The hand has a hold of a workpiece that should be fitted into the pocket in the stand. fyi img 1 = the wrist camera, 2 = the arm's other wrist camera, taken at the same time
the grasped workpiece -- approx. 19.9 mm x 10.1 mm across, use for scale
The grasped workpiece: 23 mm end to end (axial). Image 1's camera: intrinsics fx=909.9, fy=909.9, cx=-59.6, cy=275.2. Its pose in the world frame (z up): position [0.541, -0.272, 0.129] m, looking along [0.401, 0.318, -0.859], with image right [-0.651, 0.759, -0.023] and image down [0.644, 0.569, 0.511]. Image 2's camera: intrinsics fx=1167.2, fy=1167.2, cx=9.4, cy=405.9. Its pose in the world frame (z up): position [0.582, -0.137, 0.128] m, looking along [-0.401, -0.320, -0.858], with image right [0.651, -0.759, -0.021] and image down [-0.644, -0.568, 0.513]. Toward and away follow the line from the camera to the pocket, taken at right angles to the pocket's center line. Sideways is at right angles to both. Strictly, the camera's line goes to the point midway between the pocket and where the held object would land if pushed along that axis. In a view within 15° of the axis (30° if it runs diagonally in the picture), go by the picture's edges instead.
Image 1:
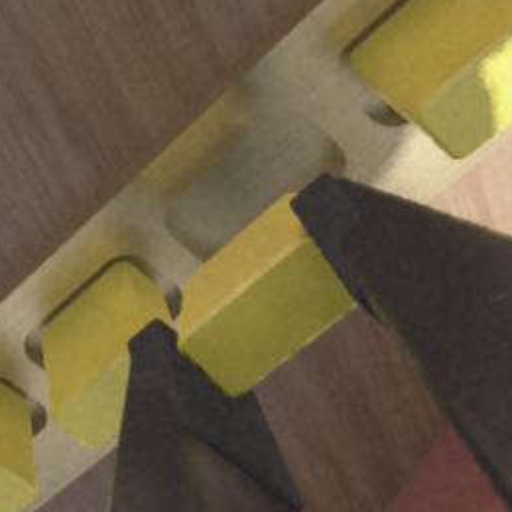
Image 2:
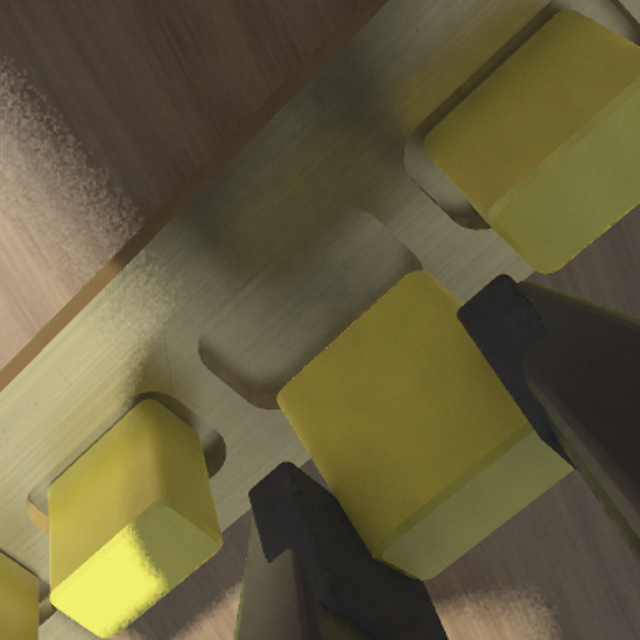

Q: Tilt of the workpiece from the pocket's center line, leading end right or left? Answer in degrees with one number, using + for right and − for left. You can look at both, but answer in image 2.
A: -7
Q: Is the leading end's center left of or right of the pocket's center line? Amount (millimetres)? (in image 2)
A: 3.9 mm right
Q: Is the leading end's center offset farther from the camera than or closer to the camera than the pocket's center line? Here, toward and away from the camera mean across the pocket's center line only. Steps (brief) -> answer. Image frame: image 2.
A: Image 2: leading end at (366, 349), pocket at (308, 314)
Image 1: leading end at (260, 262), pocket at (254, 193)
Let g be the gap along the axis, d the offset away from image 2's camera, and s the offset to the right in image 2
s ≈ 3.9 mm
In image 2 it looks 5.8 mm out along the axis: 0.49 g + 0.87 d - 0.02 s = 5.8
In image 1 it looks 8.5 mm out along the axis: 0.51 g - 0.85 d - 0.11 s = 8.5
Solving: g = 14.8 mm, d = -1.6 mm
=> Closer
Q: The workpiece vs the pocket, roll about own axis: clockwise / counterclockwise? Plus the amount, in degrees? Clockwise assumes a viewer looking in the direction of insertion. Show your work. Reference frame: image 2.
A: Across its leading end, its midline runs from (300, 408) to (436, 286)
Matched to the pocket, that would run from (299, 408) to (436, 287)
So it's rolled about 1° counterclockwise
=> 1° counterclockwise
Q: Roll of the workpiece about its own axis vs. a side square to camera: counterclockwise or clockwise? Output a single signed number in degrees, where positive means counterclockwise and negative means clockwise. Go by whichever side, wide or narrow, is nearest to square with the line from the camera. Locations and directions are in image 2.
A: 12
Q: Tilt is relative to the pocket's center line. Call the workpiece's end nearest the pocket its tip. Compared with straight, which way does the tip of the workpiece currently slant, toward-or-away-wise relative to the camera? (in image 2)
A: Toward the camera
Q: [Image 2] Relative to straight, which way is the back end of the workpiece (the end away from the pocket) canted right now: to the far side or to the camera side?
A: Far side
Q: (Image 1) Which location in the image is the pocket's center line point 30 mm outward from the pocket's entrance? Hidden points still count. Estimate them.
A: (322, 302)
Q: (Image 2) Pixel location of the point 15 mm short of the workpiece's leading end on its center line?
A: (438, 448)
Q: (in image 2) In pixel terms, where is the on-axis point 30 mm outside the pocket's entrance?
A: (372, 455)
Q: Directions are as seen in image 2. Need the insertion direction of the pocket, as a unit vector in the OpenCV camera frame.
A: [0.02, -0.51, 0.86]
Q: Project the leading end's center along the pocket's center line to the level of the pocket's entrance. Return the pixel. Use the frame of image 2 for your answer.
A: (335, 288)
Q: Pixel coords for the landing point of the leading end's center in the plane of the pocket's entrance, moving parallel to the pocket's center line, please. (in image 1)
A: (233, 213)
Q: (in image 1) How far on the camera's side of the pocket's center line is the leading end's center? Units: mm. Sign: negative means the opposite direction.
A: -1.2
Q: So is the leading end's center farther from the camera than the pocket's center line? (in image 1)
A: Yes
